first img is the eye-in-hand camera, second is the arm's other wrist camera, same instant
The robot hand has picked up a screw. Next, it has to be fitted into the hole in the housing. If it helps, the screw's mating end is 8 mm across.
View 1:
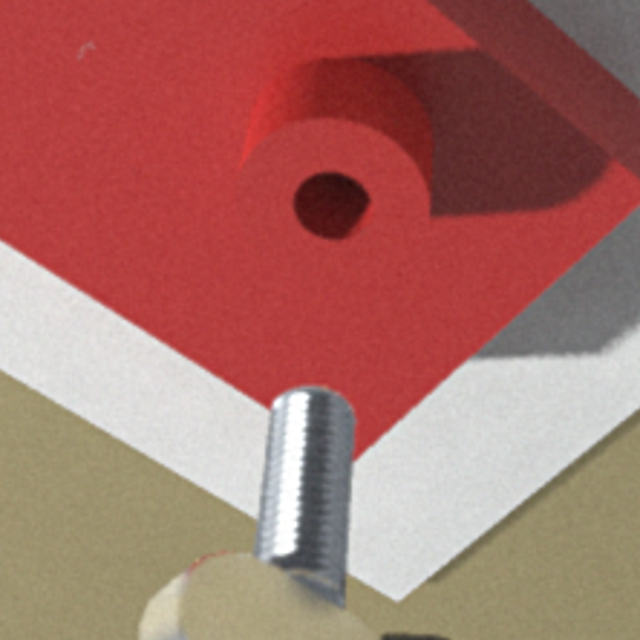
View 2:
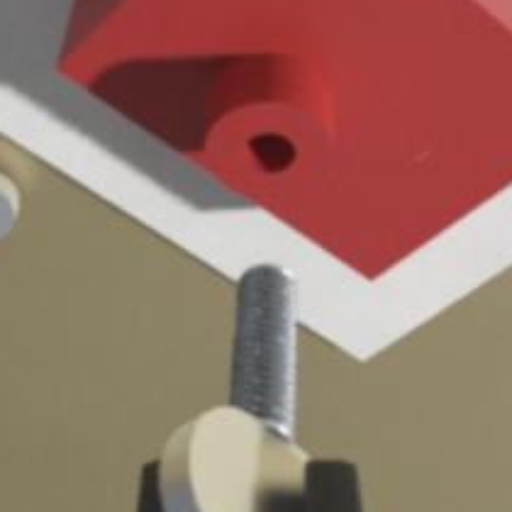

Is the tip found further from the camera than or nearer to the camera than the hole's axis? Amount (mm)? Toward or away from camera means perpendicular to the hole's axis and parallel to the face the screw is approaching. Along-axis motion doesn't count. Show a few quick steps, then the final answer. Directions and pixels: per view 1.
View 1: tip at (312, 417), hole at (332, 206)
View 2: tip at (267, 282), hole at (269, 153)
Let g be the gap along the axis, d the offset away from view 1's camera, and s the offset to the right in view 1
s ≈ 0.7 mm
In view 1 it looks 19.1 mm out along the axis: 0.54 g + 0.84 d = 19.1
In view 2 it looks 17.0 mm out along the axis: 0.66 g - 0.74 d - 0.14 s = 17.0
Solving: g = 29.9 mm, d = 3.5 mm
Answer: Further, 3.5 mm
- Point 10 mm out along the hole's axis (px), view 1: (325, 261)
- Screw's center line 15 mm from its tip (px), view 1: (303, 529)
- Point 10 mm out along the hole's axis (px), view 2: (268, 198)
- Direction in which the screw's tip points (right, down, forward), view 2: [0.05, -0.58, 0.82]
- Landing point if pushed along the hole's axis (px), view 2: (269, 135)
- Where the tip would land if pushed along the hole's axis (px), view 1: (336, 236)
